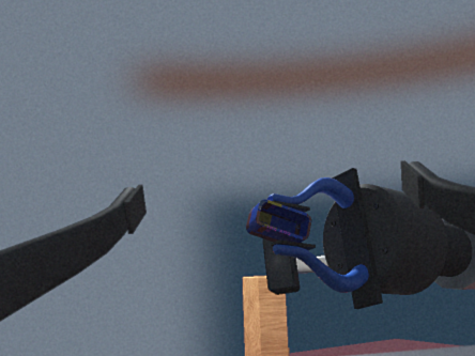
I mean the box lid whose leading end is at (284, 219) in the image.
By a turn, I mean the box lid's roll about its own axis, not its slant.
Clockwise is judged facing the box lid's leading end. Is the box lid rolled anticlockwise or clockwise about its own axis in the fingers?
Clockwise

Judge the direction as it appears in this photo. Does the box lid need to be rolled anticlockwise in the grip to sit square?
Yes

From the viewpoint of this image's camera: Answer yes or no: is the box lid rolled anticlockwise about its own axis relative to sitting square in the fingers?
No
